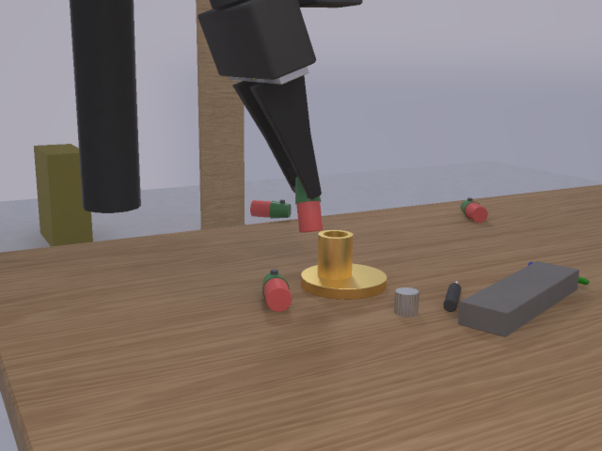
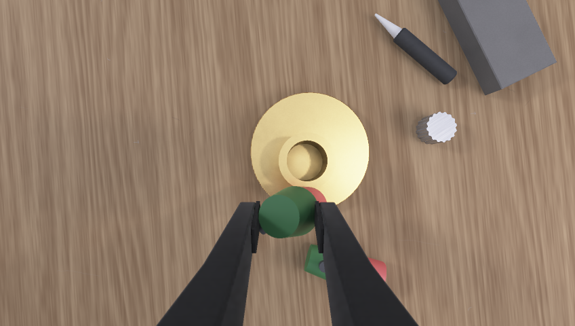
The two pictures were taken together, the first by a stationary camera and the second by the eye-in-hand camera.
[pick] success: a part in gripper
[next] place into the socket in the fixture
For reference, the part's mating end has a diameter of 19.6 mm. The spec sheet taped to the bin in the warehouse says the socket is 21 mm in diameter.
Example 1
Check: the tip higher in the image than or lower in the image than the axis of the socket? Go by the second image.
Lower
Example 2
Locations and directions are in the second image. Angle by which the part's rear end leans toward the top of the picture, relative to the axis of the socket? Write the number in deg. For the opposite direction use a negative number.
+0.9
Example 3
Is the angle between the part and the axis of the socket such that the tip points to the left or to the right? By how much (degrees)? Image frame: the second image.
Right, 18.2 degrees
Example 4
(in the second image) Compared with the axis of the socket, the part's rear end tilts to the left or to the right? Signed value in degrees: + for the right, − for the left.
-18.2
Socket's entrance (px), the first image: [335, 234]
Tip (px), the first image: [311, 231]
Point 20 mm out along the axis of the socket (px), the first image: [336, 210]
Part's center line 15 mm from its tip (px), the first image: [309, 213]
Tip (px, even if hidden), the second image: [308, 206]
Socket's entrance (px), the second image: [307, 160]
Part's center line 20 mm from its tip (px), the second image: [297, 210]
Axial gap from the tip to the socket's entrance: 4.5 mm
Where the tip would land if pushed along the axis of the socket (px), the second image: [307, 205]
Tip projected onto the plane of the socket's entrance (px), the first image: [311, 236]
